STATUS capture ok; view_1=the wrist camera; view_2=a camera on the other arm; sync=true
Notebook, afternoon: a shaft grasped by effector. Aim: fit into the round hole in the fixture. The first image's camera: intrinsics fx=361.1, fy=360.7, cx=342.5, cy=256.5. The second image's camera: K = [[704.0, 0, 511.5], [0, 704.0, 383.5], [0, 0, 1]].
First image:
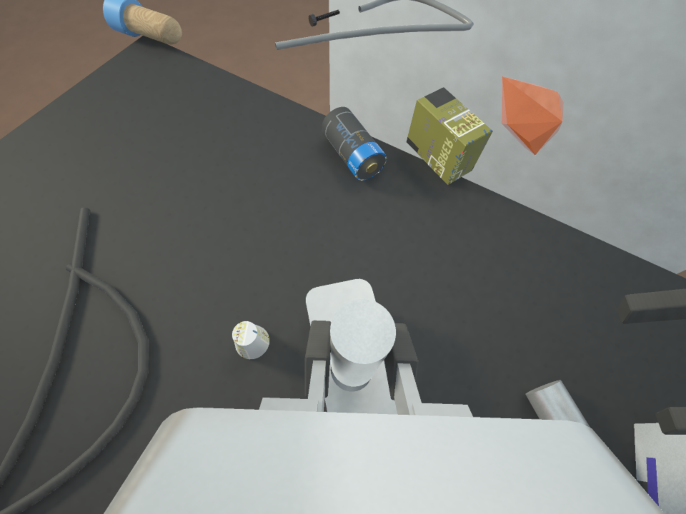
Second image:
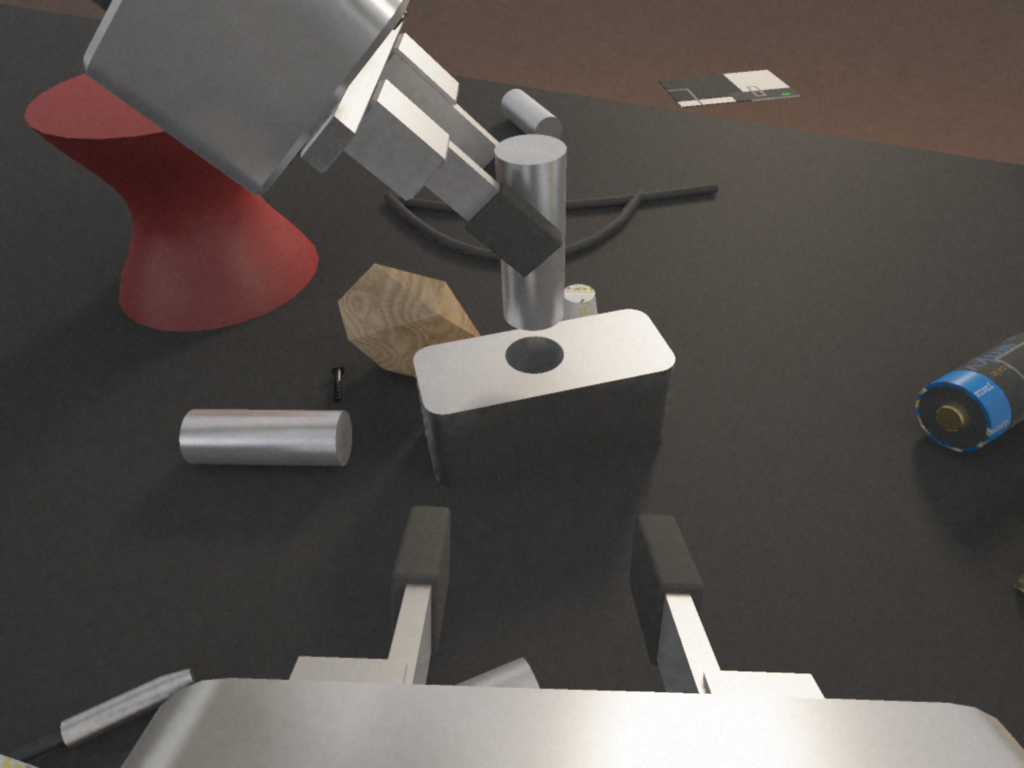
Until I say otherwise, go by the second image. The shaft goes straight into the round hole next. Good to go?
Yes. It's lined up and straight, so push it straight in.
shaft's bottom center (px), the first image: (353, 362)
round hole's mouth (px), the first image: (351, 369)
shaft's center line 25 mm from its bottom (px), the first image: (357, 350)
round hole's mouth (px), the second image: (534, 354)
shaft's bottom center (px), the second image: (533, 312)
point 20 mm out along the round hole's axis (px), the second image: (533, 306)
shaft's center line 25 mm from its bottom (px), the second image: (532, 244)
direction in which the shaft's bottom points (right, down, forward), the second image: [0.04, 0.74, 0.67]
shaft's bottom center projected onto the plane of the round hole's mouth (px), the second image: (534, 354)
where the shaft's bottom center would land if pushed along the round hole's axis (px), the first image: (351, 369)
